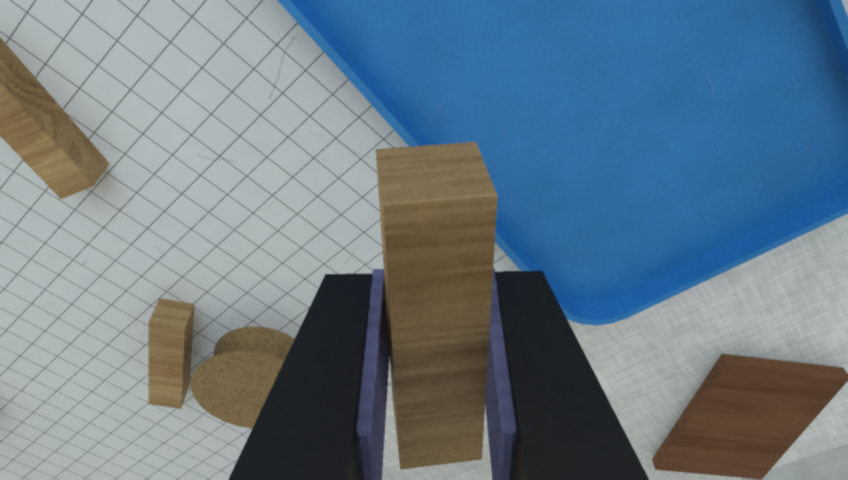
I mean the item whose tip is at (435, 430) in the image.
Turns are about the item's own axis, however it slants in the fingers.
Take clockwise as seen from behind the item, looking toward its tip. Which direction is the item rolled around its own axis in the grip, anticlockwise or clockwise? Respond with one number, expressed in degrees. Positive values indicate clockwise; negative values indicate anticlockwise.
-7
